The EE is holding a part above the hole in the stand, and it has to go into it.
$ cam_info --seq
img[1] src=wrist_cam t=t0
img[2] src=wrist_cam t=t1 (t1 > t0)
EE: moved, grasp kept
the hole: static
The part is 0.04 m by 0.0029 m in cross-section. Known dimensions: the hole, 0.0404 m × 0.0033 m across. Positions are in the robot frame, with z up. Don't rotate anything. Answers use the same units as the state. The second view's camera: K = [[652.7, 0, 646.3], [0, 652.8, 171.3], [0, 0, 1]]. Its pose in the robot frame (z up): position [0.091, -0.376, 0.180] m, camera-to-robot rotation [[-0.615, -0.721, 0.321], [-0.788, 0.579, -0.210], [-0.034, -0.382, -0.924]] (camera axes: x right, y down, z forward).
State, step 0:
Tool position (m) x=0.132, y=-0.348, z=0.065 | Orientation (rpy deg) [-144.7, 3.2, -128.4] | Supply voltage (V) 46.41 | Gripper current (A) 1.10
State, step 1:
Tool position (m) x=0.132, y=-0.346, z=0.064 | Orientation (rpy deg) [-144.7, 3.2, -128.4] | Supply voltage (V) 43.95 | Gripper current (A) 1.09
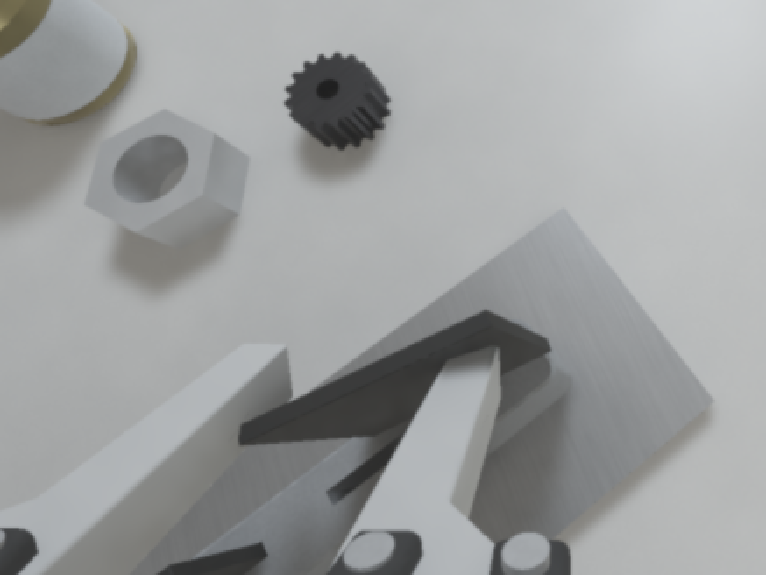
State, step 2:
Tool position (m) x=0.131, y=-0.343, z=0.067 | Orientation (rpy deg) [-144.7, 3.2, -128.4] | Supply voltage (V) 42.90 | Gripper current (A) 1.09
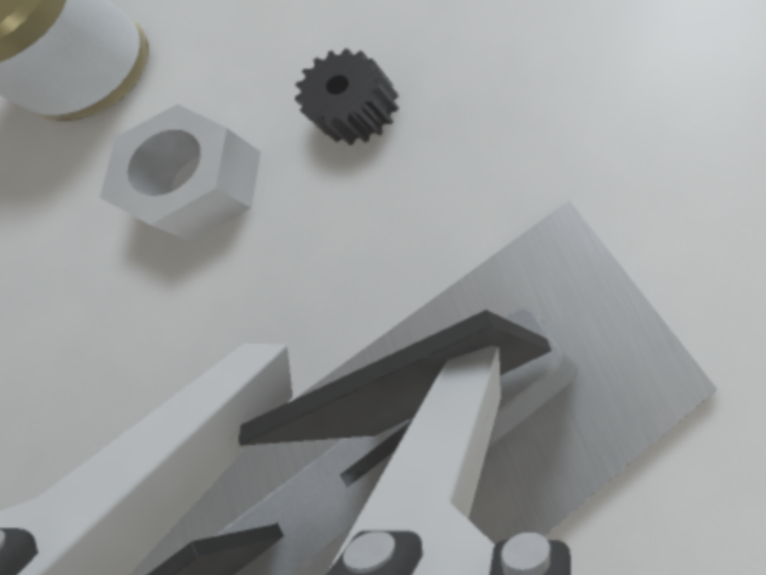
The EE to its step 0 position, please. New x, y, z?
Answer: x=0.132, y=-0.348, z=0.065
